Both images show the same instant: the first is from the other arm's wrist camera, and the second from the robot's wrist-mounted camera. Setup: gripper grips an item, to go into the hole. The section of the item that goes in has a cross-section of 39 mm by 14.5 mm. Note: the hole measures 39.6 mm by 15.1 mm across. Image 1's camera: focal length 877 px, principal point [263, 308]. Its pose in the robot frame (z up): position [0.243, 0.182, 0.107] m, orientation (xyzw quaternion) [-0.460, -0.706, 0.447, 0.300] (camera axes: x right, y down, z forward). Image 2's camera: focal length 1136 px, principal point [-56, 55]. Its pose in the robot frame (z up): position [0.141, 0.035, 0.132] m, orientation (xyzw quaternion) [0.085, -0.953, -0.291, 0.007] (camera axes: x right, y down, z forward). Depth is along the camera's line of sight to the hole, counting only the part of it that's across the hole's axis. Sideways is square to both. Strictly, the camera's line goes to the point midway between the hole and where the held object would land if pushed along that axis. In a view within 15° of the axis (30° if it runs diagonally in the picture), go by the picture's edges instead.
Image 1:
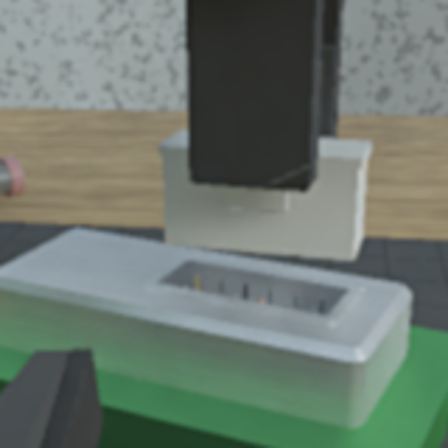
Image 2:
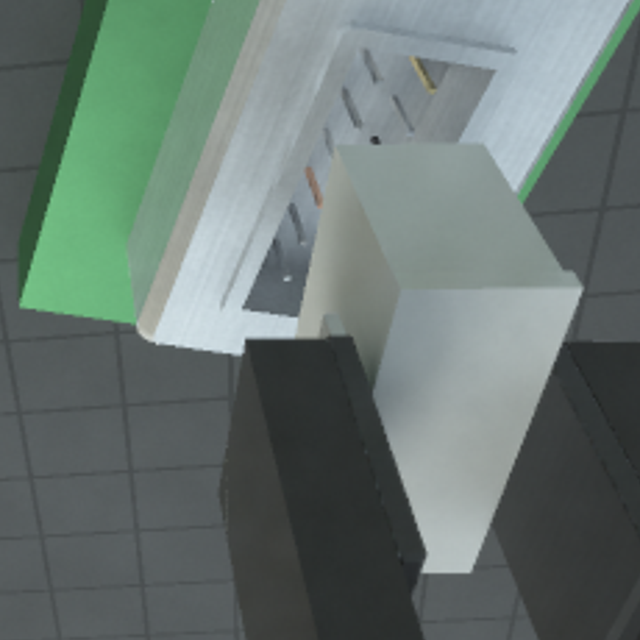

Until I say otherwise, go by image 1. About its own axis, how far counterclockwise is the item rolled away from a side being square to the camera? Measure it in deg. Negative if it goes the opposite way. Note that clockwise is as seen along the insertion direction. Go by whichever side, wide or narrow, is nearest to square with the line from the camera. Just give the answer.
-12
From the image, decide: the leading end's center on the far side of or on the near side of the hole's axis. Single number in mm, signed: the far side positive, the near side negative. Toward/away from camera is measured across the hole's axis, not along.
-1.5
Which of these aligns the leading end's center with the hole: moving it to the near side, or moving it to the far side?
Far side
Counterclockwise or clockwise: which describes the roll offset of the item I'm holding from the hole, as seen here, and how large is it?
Counterclockwise, 11°.
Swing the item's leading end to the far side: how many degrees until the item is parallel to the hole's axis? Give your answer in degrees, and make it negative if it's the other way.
1
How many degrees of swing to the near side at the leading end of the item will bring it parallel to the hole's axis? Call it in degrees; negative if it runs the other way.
-1
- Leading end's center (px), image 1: [265, 241]
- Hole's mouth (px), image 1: [252, 285]
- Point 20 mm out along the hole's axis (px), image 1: [253, 197]
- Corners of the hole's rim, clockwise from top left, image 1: [155, 283], [187, 259], [350, 288], [327, 315]
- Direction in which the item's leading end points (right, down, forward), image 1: [-0.01, 0.92, 0.40]
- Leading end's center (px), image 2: [372, 284]
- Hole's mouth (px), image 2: [358, 199]
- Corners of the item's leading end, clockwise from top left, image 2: [334, 142], [482, 141], [403, 404], [279, 405]
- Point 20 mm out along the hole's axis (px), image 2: [412, 331]
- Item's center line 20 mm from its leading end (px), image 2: [436, 438]
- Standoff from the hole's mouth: 10.7 mm
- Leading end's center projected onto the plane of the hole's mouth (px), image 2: [346, 217]
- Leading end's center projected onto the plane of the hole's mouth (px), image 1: [264, 288]
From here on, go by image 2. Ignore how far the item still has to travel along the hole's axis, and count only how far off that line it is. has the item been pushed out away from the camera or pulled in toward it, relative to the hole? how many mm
pushed out away from the camera, 2.2 mm
